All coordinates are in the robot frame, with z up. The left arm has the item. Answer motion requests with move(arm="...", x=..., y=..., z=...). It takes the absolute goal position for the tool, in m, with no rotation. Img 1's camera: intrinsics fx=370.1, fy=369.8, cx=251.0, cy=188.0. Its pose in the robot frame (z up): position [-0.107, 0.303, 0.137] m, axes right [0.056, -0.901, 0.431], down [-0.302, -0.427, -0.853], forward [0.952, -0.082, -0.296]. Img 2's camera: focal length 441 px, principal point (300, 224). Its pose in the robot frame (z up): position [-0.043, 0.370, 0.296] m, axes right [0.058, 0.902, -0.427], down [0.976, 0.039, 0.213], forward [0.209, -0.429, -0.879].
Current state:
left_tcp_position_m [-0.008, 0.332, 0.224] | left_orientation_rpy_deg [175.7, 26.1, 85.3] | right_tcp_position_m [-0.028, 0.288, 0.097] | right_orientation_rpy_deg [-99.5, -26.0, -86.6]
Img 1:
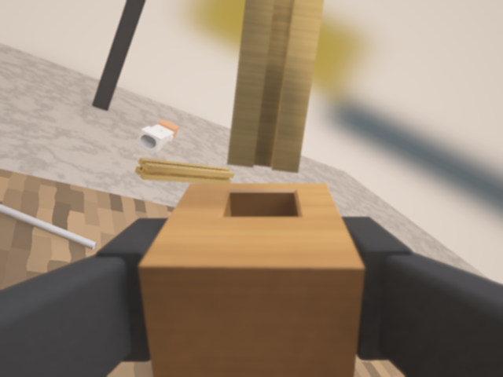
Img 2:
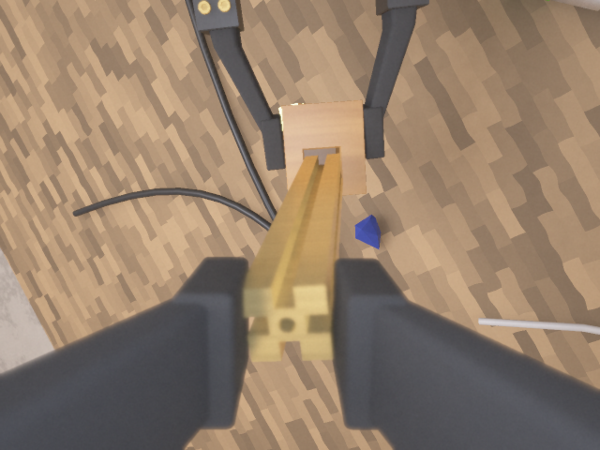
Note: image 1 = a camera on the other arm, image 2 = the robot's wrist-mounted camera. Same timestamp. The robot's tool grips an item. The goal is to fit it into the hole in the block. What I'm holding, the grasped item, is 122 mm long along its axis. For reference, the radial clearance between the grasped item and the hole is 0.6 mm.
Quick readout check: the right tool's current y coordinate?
0.288 m
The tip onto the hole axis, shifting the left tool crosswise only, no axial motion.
move(arm="left", x=-0.010, y=0.332, z=0.224)
